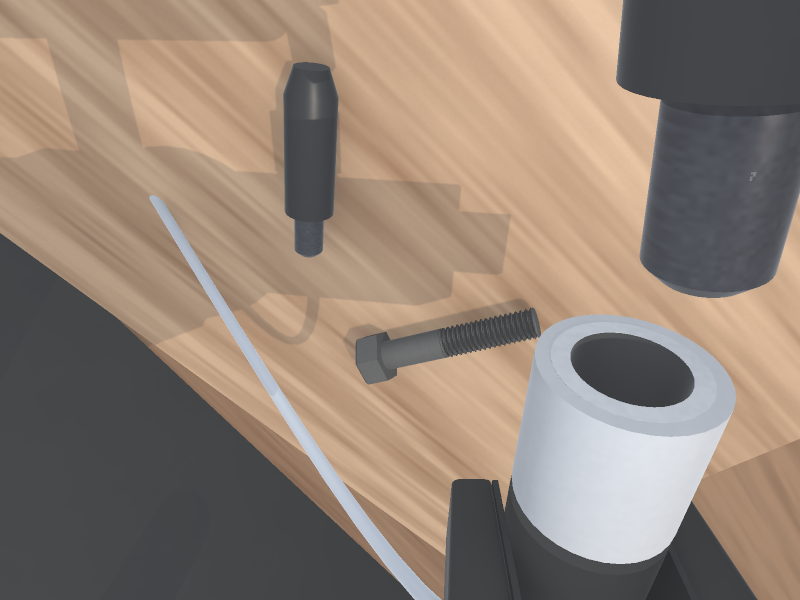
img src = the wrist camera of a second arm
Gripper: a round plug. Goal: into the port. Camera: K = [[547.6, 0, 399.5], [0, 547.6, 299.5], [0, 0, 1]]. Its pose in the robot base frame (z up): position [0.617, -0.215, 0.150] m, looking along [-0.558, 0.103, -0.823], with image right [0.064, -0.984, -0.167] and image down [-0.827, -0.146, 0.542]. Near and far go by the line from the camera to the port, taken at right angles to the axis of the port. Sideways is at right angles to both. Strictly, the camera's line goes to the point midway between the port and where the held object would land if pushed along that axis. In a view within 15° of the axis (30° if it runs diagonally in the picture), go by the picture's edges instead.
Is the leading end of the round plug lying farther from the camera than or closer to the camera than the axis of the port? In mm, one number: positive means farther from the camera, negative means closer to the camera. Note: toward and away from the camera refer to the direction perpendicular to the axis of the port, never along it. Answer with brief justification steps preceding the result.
Tip at [701, 275], port at [630, 366]
Gap along the axis ≈ 8.5 mm
Pushed straight in, it lands at [669, 365]
Its miss has a component of 12.8 px farther from the camera
Scale that way ≈ 6.97 px/mm
Offset = 12.8 / 6.97 = 1.8 mm
=> 1.8

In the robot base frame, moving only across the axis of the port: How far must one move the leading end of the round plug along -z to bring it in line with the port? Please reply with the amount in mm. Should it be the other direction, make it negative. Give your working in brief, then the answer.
Move right ≈ -2.7 mm, along [0.06, -0.93, 0.36]
Move farther from the camera ≈ -1.8 mm, along [0.00, -0.36, -0.93]
z: -2.7 × 0.36 + -1.8 × -0.93 = 0.7 mm
=> -0.7

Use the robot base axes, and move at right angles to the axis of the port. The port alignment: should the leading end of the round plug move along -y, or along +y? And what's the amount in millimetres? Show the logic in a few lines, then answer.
Move right ≈ -2.7 mm, along [0.06, -0.93, 0.36]
Move farther from the camera ≈ -1.8 mm, along [0.00, -0.36, -0.93]
y: -2.7 × -0.93 + -1.8 × -0.36 = 3.2 mm
=> +y, 3.2 mm

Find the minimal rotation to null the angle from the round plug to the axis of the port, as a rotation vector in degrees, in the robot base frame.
[0, 2, -8]

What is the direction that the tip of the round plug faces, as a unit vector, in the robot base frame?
[-0.98, -0.18, -0.01]

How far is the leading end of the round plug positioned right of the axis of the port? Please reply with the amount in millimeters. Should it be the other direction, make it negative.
2.7

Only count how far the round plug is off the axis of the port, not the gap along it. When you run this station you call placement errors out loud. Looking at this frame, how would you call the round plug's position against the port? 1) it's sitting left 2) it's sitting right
2

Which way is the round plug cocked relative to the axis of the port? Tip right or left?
right

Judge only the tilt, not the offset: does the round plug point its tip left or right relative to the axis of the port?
right

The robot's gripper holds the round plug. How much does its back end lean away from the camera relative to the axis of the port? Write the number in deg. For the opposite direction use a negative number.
-5
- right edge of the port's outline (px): [694, 387]
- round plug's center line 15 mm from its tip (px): [748, 55]
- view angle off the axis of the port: 55 degrees
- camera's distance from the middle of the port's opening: 4.9 cm
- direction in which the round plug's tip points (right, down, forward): [0.12, 0.83, 0.54]
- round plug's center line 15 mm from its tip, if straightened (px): [781, 52]
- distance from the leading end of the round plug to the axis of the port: 3.2 mm
